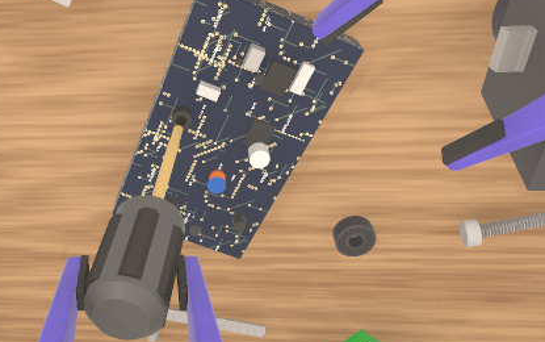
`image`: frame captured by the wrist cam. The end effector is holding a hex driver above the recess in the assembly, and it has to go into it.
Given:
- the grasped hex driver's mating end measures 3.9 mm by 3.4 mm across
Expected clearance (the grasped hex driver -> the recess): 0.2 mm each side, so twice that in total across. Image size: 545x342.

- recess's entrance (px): [181, 120]
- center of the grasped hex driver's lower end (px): [178, 129]
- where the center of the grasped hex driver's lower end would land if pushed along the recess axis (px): [178, 122]
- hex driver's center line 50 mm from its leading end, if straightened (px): [171, 201]
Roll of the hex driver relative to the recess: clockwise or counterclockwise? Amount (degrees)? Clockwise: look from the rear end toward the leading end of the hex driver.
Can't tell exactly from this view: probably between 21° clockwise and 10° counterclockwise. I'd look again from closer, or from another side.
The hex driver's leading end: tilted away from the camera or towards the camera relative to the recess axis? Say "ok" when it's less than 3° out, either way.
towards
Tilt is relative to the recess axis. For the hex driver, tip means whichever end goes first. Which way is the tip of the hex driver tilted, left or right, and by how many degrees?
Right, 6 degrees
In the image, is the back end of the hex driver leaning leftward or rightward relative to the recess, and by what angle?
Leftward, 6°
